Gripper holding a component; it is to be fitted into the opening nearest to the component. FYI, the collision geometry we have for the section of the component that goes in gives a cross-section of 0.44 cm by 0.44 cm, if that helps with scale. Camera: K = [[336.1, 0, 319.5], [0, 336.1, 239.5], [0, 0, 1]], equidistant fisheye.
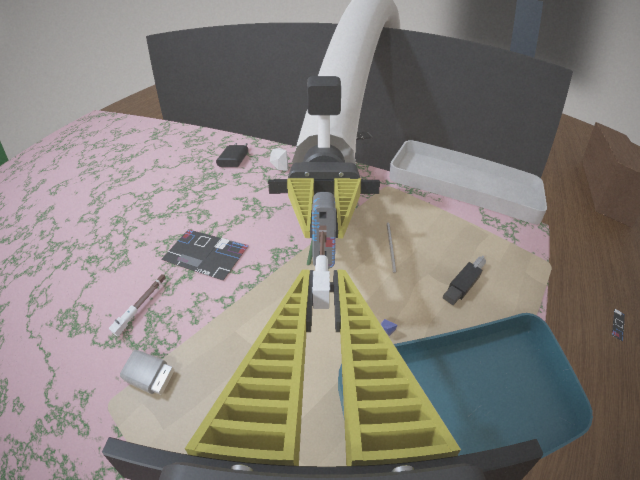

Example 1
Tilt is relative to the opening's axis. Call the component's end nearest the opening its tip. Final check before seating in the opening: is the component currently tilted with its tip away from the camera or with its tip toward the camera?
It is tilted with its tip 5° away from the camera.
